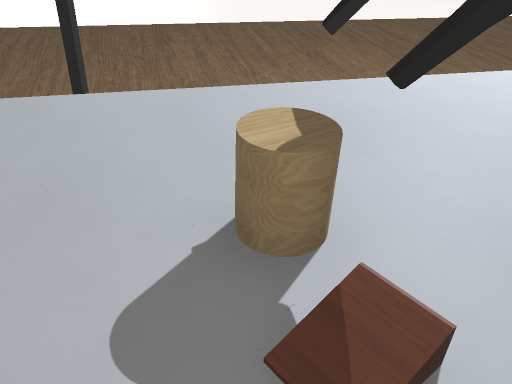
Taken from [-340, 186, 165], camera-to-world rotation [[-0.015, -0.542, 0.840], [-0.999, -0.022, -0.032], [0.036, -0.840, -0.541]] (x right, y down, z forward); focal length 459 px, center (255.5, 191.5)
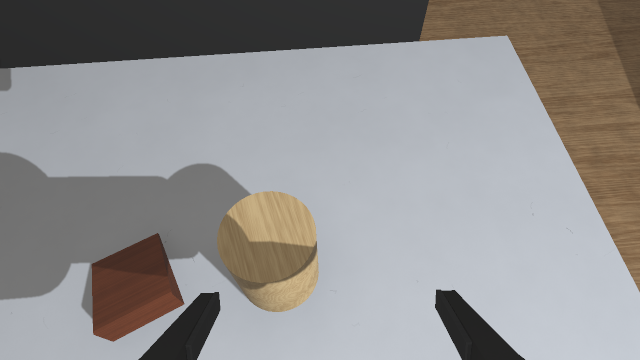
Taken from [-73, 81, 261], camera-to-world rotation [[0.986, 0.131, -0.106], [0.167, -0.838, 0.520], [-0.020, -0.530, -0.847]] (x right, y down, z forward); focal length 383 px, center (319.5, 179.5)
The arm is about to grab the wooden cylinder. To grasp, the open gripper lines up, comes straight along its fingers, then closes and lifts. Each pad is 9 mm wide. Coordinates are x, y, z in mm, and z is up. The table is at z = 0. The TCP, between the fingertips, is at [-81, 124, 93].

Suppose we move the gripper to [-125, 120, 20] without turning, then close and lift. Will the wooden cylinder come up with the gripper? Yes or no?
No

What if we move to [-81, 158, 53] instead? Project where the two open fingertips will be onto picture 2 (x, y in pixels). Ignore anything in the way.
[255, 260] and [419, 258]

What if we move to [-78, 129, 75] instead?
[237, 301] and [431, 299]

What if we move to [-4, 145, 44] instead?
[387, 309] and [557, 308]

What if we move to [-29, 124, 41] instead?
[337, 342] and [511, 340]

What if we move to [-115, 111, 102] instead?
[123, 314] and [352, 311]

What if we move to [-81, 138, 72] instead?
[238, 284] and [425, 282]

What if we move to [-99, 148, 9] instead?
[235, 293] and [376, 291]

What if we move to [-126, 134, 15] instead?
[186, 305] and [333, 303]
